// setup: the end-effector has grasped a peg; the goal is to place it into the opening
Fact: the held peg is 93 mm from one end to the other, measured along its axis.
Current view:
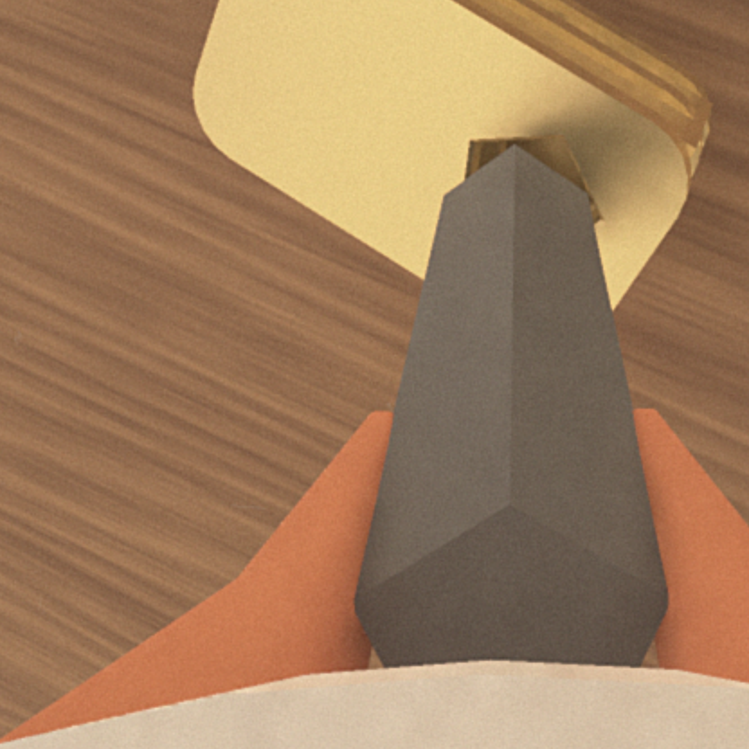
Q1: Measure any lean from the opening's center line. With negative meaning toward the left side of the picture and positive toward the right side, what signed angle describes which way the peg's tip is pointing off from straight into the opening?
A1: -17.2°

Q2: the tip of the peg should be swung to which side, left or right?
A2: right

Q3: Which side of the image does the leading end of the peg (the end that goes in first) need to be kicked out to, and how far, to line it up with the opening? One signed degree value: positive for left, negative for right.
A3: -17.2°

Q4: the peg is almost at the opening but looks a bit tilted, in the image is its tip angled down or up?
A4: its tip is angled down.

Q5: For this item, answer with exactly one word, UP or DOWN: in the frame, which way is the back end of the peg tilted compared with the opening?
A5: UP

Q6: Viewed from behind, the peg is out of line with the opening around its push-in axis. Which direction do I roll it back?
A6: Clockwise

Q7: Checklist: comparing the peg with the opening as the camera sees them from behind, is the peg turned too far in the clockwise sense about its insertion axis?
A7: No

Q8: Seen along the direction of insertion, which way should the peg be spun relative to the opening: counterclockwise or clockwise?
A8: It should be spun clockwise.
